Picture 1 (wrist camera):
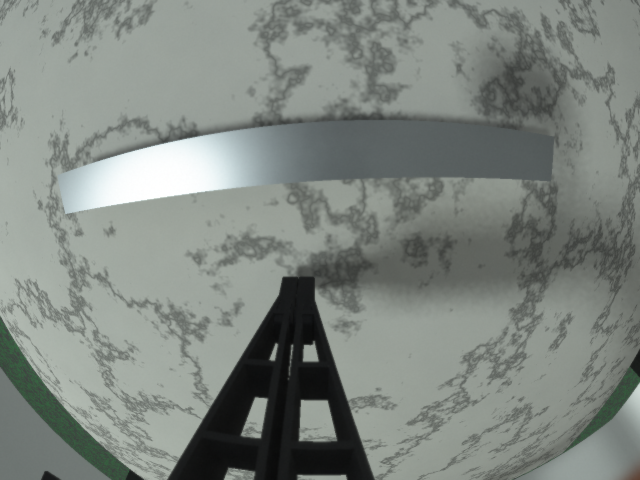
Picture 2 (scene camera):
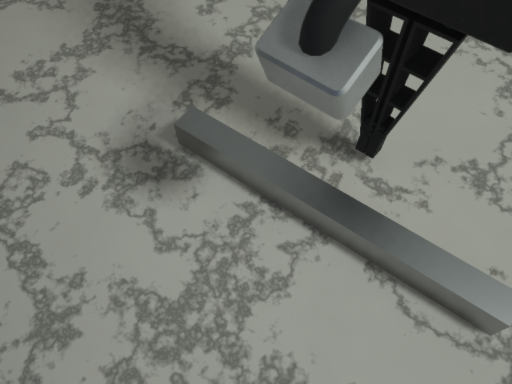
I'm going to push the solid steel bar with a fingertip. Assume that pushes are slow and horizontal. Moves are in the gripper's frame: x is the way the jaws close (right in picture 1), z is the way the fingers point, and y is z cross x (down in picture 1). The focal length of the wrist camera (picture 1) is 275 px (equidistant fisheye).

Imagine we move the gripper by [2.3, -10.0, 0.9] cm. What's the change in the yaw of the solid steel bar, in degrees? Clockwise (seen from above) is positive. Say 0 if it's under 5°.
-22
